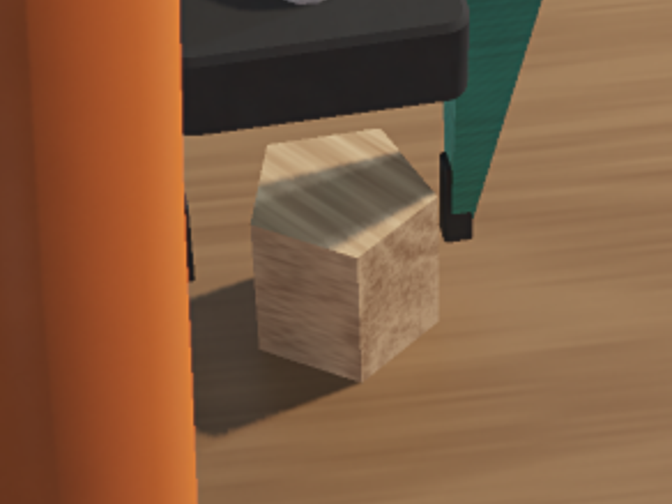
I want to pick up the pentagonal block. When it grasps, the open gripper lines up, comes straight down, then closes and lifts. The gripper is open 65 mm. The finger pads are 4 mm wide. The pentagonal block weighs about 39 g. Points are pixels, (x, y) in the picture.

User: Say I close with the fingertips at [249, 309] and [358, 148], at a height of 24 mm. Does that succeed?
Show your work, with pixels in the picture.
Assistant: Way in: clear.
The fingers overlap it by 21 mm from their tips.
Width at the pads: 36 mm
Once gripped, the pads press on it about 20° from head-on.
Weight: about 39 g
Center of mass: [341, 253], 12 mm horizontally from the middle of where it's gripped
The pads can hold that.
Answer: Yes.
